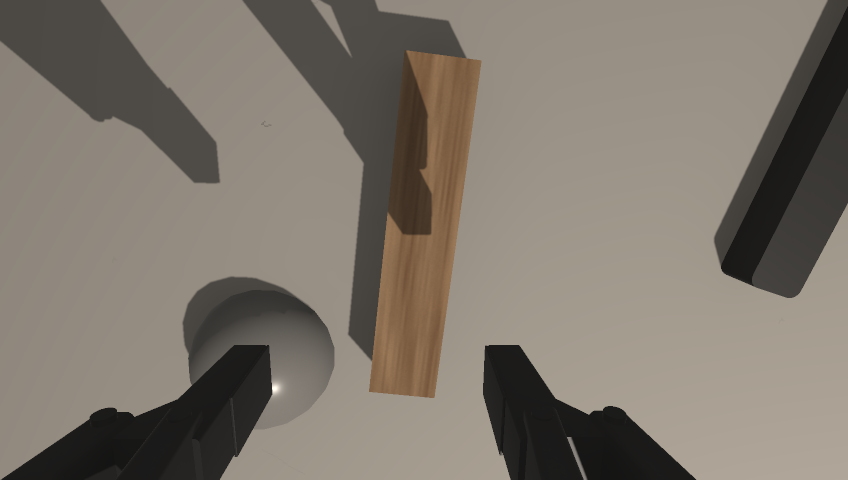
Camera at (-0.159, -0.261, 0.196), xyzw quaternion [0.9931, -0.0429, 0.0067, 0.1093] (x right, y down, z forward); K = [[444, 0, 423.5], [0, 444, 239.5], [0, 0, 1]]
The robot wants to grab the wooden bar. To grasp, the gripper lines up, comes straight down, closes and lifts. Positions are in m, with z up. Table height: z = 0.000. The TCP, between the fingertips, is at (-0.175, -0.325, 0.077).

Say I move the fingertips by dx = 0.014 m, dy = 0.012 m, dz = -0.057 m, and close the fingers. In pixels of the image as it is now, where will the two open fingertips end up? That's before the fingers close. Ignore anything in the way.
(343, 270) and (494, 270)

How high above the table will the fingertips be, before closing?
0.021 m

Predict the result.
It's held firmly, and lifts cleanly.

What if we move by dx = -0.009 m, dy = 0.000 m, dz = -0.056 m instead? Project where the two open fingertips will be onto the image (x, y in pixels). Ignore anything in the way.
(291, 302) and (440, 302)

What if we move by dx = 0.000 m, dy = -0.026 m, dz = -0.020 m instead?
(299, 407) and (477, 406)

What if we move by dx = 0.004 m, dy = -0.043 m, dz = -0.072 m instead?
(343, 375) and (474, 375)

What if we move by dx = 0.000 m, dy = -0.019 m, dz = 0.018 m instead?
(261, 471) and (498, 470)
